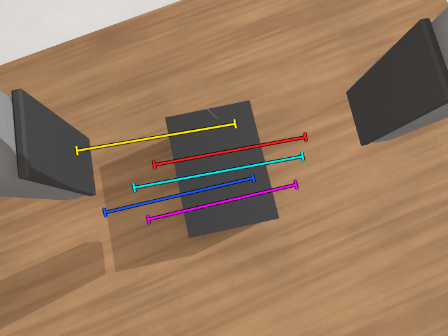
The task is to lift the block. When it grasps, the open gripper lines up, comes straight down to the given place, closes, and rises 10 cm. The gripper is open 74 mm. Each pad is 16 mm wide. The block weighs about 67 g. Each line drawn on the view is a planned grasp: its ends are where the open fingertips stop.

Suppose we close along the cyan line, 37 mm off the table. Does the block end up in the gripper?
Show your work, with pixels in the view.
Open fingertips: [134, 187] and [302, 156]
Way in: clear.
Between the pads: nothing. They close 2 mm short of it.
Answer: No.
